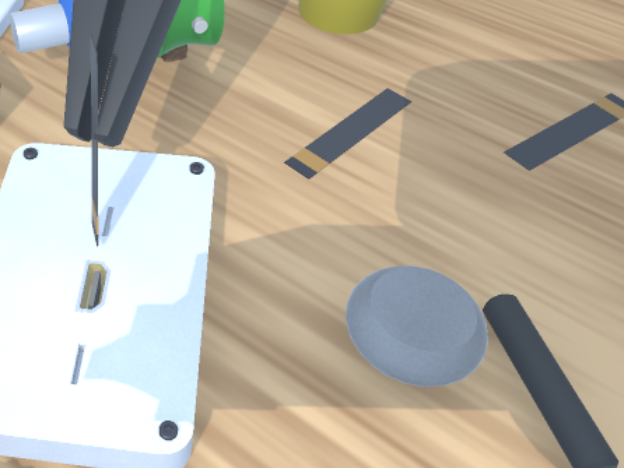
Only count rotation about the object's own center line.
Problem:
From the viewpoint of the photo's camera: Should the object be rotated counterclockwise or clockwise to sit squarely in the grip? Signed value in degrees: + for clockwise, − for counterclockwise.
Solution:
29

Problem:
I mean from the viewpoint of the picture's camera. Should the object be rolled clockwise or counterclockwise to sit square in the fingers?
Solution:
Clockwise

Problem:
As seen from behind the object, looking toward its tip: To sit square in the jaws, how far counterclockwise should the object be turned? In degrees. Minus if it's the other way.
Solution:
-29

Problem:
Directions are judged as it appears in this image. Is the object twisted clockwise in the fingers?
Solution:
No
